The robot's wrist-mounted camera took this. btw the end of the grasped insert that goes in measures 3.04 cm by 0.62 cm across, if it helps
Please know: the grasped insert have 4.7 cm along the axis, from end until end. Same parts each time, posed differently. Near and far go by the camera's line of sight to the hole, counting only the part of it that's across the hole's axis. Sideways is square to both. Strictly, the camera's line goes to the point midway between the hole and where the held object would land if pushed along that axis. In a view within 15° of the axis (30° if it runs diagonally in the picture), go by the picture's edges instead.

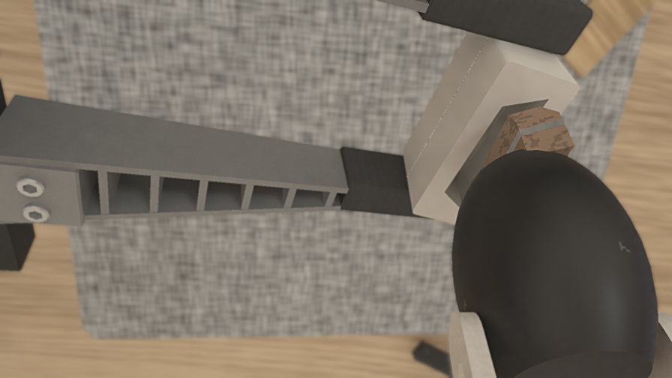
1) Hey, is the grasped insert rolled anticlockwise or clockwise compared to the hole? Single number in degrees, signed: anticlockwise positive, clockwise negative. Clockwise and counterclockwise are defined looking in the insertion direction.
12

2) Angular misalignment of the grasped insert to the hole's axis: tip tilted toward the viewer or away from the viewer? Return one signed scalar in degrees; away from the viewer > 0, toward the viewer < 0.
-4

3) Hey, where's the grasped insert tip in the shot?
(502, 151)

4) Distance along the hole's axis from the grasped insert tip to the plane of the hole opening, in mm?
1.3 mm

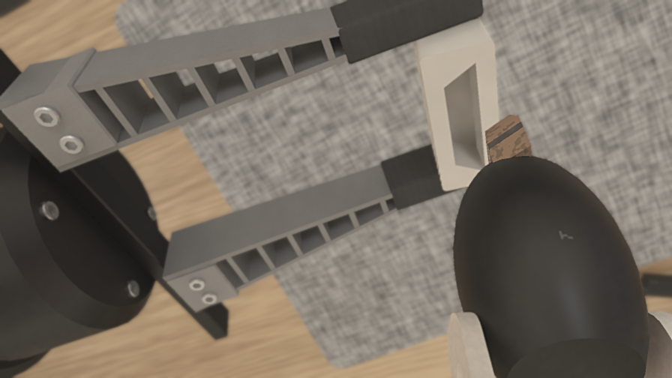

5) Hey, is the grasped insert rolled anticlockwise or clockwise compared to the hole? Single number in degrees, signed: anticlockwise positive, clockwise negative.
2

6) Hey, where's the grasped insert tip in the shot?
(501, 163)

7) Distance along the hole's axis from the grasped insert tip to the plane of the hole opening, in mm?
18.6 mm

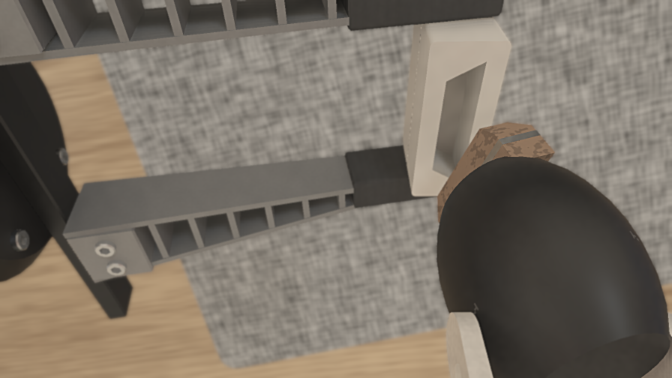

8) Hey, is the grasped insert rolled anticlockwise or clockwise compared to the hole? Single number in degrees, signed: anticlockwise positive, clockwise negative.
-20

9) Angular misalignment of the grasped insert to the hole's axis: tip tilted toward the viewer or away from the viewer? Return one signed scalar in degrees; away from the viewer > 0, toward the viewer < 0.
-4

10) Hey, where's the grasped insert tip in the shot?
(466, 166)

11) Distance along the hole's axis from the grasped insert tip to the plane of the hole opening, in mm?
11.1 mm

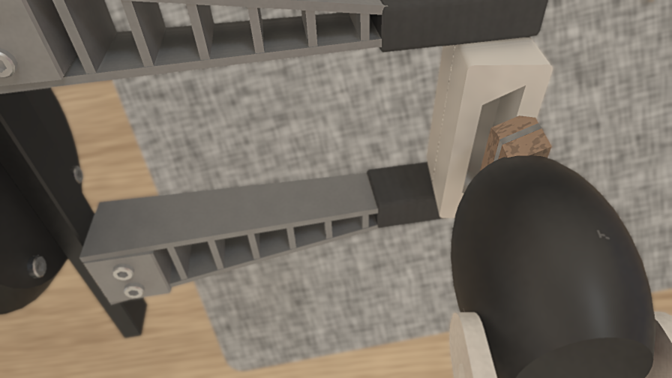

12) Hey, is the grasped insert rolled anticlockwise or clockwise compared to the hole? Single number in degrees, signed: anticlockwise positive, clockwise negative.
0

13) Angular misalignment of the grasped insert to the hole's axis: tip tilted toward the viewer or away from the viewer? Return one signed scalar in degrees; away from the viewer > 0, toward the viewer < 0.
0

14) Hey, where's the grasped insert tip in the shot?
(493, 163)

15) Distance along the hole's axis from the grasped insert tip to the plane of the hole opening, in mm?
4.0 mm

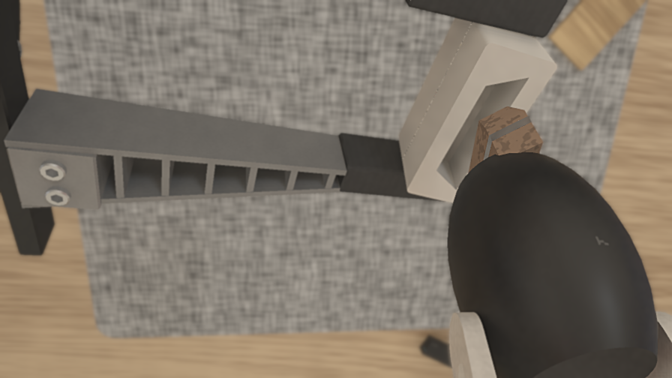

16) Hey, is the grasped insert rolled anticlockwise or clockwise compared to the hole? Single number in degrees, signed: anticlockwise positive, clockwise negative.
21

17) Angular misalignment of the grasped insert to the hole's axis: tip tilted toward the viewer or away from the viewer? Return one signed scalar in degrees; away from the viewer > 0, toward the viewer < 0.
-6

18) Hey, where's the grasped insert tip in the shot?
(483, 154)

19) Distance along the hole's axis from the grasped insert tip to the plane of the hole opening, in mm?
9.8 mm

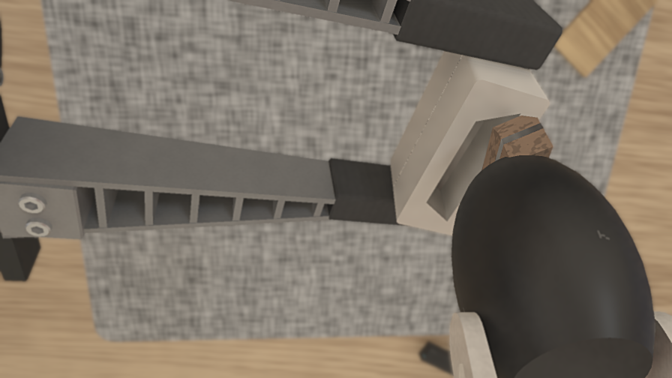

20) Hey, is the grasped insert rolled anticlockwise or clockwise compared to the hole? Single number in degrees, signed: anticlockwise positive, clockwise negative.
18

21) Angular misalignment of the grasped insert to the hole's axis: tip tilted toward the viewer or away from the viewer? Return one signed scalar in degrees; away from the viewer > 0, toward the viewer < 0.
0

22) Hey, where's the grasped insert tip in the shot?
(494, 163)

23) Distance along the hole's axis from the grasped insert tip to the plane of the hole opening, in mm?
1.9 mm

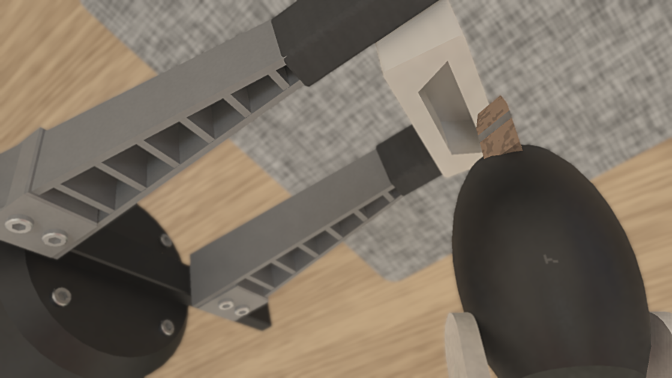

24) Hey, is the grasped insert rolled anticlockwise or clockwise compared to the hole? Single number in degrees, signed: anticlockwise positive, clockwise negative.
0

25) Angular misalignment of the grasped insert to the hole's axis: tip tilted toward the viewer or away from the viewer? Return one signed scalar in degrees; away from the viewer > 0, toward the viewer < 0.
4

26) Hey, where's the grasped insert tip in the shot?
(501, 139)

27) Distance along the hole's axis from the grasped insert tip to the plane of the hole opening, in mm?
9.9 mm

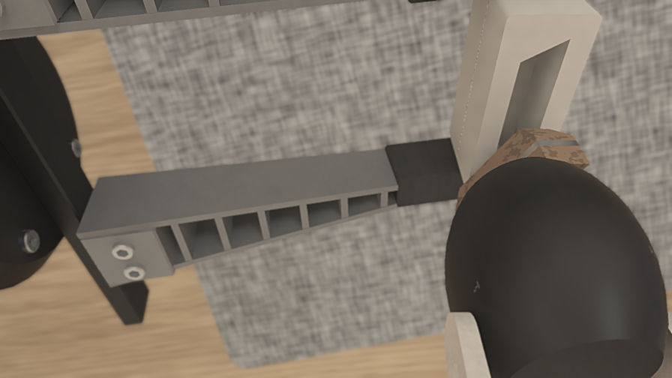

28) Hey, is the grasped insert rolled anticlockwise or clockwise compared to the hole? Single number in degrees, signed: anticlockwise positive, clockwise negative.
-30

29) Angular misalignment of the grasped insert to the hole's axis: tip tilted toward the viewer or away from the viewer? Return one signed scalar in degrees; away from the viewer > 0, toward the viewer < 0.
0

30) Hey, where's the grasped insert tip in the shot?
(496, 164)

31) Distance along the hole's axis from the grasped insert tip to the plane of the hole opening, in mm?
1.4 mm
